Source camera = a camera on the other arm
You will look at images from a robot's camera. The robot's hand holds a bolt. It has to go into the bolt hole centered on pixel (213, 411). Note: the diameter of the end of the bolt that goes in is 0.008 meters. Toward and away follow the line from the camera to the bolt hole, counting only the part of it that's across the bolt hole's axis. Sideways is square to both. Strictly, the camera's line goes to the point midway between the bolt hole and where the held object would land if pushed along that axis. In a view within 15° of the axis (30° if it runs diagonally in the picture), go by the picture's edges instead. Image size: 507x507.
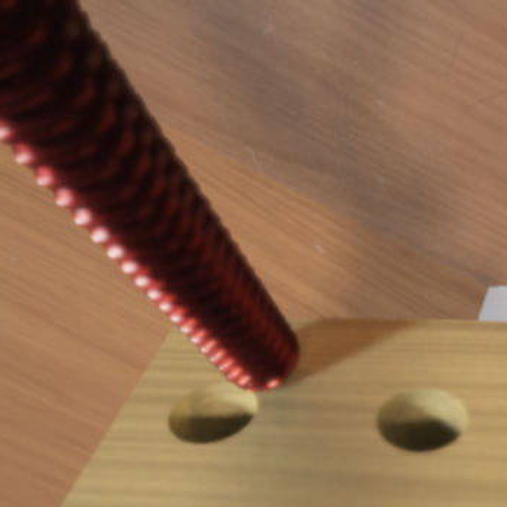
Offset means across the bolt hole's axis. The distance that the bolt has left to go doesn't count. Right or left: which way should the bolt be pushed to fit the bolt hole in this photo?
It should be pushed to the left.

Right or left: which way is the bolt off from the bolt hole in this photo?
It's off to the right.

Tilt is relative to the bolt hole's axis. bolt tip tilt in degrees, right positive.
15

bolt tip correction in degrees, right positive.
-15

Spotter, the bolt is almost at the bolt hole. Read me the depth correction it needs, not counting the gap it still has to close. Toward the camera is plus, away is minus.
+3.5 mm

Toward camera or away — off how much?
3.5 mm away from the camera.

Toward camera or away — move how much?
3.5 mm toward the camera.

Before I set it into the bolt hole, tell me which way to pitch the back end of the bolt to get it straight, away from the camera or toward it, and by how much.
Away from the camera by 11°

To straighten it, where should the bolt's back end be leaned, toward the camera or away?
It should be leaned away from the camera.
